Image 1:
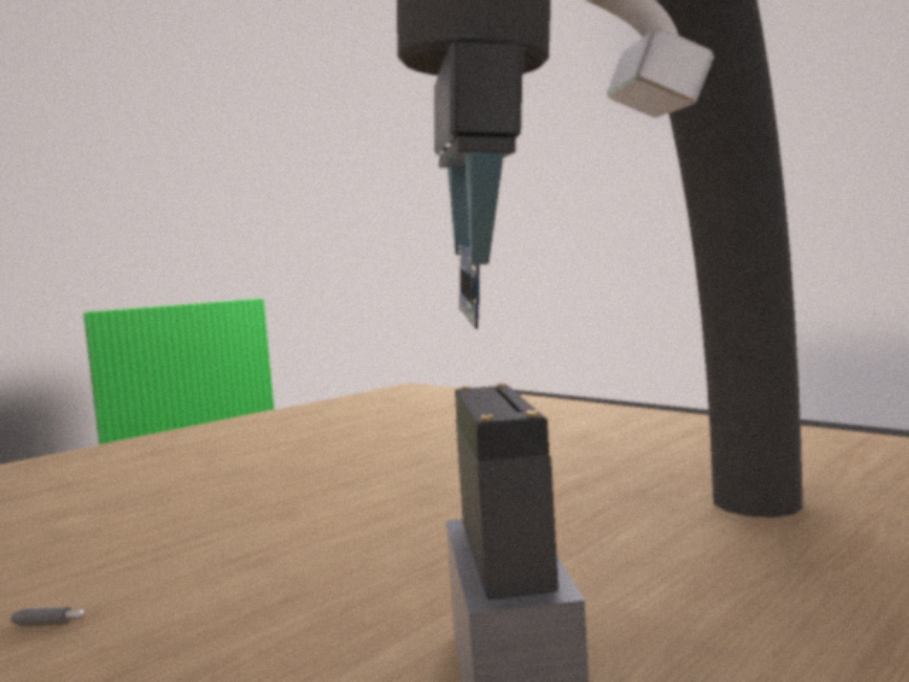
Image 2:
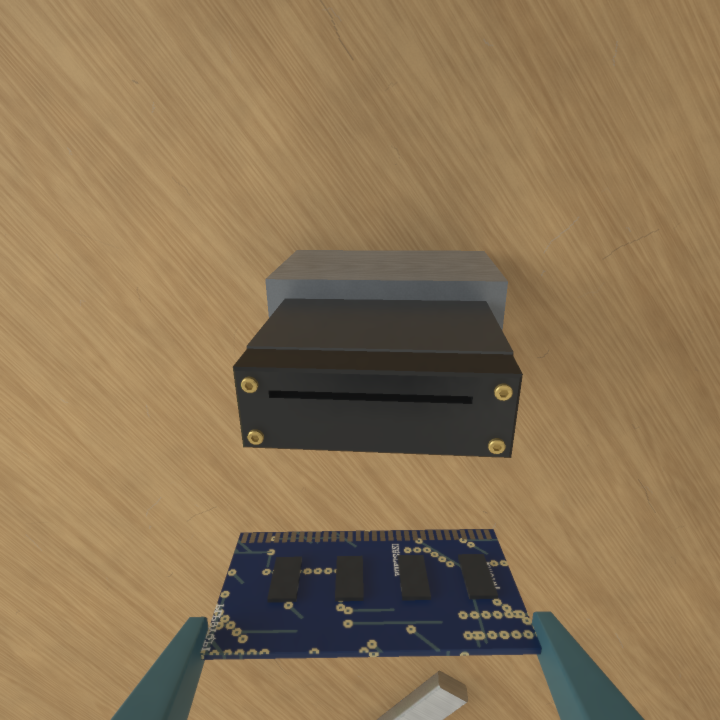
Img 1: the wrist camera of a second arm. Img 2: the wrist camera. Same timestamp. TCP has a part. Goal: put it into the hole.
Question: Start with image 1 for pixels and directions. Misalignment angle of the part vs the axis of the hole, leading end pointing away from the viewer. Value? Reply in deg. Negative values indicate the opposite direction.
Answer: 5
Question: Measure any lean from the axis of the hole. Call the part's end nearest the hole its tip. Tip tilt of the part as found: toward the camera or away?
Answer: As found, the tip is tilted 5° away from the camera.
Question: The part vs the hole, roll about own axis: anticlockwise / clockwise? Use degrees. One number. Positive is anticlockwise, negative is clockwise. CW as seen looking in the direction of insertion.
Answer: 0
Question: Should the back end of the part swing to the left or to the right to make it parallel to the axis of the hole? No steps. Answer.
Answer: left
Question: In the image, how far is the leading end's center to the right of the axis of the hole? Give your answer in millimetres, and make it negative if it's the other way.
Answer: -16.3
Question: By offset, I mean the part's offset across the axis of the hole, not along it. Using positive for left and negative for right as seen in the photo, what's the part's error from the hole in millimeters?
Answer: +16.3 mm
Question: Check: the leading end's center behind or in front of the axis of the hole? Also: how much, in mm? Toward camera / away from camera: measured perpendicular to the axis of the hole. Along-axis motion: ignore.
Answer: 4.7 mm in front
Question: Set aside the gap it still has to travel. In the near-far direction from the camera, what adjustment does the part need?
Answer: Move it farther from the camera.
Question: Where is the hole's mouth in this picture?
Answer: (507, 399)
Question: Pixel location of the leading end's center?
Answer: (467, 318)
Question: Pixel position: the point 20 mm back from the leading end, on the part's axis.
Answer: (468, 276)
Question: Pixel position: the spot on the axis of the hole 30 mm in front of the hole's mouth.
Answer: (503, 337)
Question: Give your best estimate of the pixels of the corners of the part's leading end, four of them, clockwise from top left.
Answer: (459, 309), (462, 309), (478, 329), (474, 329)
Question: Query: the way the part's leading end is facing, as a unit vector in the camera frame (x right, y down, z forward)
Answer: [-0.01, 0.98, 0.18]
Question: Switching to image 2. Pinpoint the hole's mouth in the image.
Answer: (368, 397)
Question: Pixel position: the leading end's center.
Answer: (367, 532)
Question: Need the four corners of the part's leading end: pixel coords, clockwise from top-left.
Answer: (245, 531), (488, 528), (488, 533), (245, 537)
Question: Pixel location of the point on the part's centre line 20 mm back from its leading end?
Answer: (369, 596)
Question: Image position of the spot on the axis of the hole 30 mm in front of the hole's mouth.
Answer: (360, 451)
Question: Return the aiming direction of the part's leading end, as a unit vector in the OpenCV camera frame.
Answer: [-0.01, -0.34, 0.94]
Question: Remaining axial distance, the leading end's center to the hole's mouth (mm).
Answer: 40.7 mm
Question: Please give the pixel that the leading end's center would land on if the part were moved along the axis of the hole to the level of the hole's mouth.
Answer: (376, 442)
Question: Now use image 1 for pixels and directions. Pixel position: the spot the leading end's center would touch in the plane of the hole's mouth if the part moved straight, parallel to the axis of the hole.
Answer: (473, 403)
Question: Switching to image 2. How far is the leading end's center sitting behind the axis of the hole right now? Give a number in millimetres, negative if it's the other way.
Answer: 16.5
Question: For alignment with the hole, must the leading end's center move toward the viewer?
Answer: yes
